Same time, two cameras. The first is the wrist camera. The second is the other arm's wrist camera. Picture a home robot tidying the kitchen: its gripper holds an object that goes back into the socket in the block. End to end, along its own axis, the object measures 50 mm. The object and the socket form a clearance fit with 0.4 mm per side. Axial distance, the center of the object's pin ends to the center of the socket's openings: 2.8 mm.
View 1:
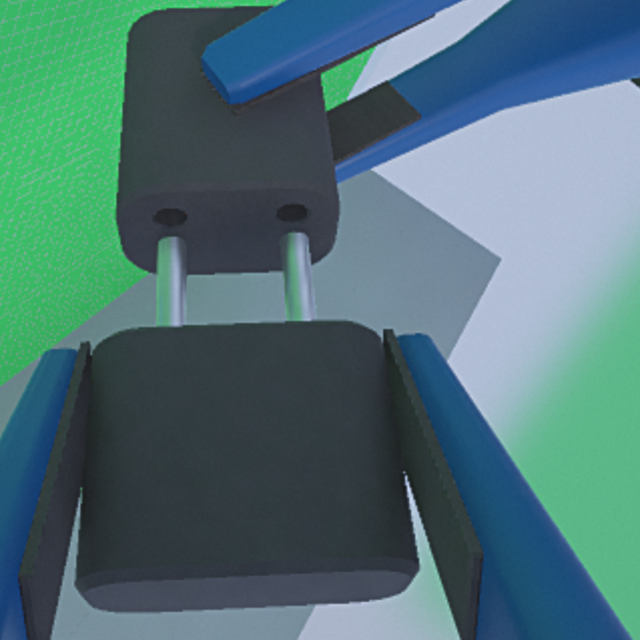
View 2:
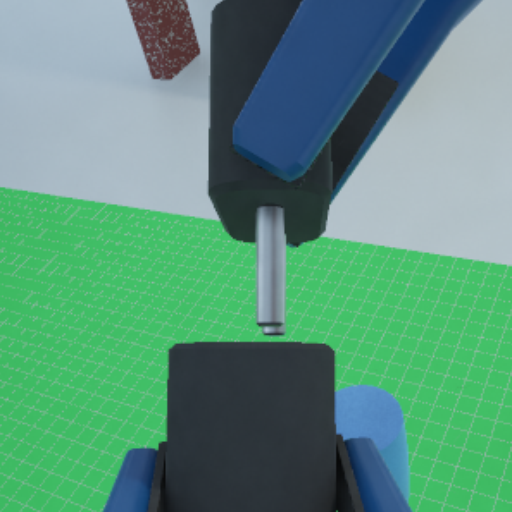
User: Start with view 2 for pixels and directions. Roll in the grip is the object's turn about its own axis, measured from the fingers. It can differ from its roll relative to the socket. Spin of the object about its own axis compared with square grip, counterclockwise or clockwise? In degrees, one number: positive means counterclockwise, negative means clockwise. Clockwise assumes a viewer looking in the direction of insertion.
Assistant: 0
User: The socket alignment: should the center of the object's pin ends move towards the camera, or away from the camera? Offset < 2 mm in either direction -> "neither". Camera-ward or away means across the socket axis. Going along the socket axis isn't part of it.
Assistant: neither
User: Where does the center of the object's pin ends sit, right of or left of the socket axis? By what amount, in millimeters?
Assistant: left, 2 mm
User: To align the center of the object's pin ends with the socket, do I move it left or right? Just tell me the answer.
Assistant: right
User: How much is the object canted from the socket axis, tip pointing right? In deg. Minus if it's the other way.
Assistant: 0
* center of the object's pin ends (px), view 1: (232, 239)
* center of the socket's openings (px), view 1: (231, 217)
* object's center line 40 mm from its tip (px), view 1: (244, 506)
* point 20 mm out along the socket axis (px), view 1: (236, 333)
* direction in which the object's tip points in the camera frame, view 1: [-0.04, -0.77, 0.63]
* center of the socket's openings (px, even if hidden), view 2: (284, 348)
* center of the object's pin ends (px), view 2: (272, 331)
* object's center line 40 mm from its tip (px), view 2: (273, 103)
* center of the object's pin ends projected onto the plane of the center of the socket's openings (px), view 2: (272, 348)
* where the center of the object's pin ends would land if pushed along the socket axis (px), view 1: (232, 224)
